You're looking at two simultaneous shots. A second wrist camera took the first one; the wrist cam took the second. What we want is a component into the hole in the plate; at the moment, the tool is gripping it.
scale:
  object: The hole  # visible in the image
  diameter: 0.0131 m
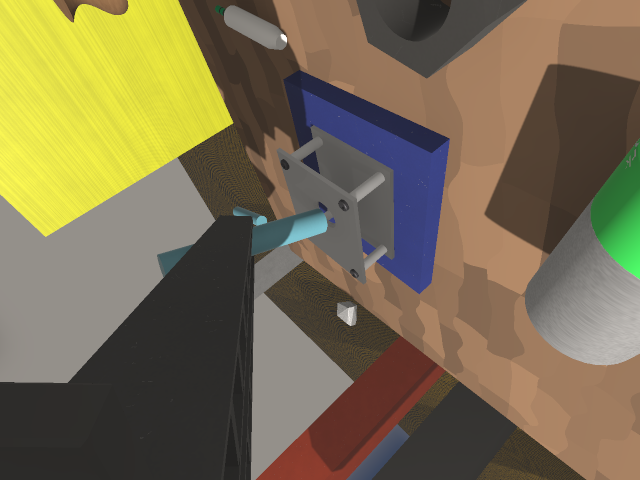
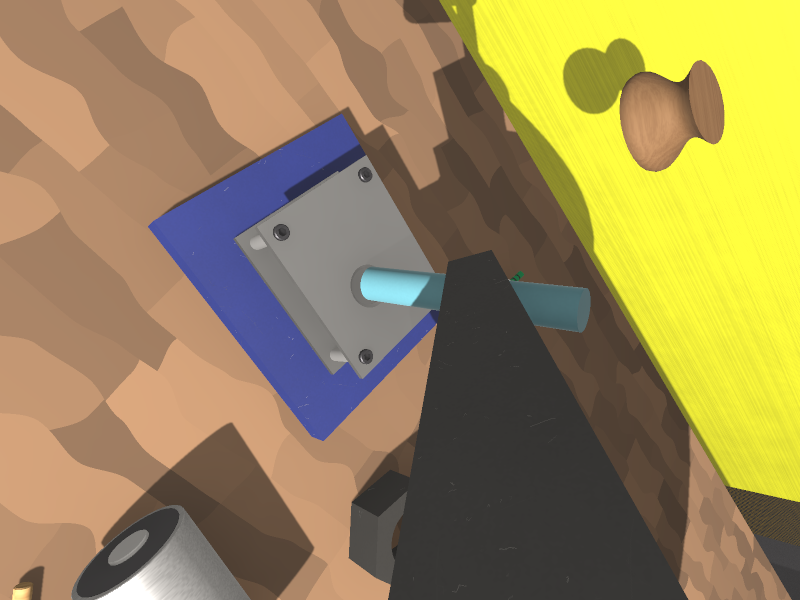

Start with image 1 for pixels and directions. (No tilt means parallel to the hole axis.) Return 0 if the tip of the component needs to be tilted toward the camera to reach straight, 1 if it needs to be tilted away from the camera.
0

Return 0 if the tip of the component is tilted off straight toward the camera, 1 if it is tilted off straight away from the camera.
1

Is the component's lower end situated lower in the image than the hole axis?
yes

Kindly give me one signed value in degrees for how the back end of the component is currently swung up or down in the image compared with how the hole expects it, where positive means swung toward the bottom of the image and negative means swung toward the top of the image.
-18°

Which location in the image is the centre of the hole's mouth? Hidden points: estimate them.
(324, 214)

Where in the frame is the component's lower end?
(320, 220)

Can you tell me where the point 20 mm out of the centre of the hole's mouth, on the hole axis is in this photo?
(292, 239)

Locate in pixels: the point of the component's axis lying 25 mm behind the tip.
(272, 235)

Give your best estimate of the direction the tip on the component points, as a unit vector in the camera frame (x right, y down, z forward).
[0.84, -0.28, 0.47]

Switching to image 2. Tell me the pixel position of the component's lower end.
(371, 283)

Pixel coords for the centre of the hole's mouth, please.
(369, 286)

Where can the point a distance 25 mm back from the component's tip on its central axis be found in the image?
(431, 290)

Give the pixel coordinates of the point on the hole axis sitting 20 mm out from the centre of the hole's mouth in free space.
(402, 281)

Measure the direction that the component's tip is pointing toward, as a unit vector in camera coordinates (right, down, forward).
[-0.81, -0.12, 0.58]

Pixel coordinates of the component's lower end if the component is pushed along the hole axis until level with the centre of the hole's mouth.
(366, 284)

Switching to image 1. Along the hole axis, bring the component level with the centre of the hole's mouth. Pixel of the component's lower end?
(325, 216)

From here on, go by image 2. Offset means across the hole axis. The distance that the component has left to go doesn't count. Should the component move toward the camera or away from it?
away
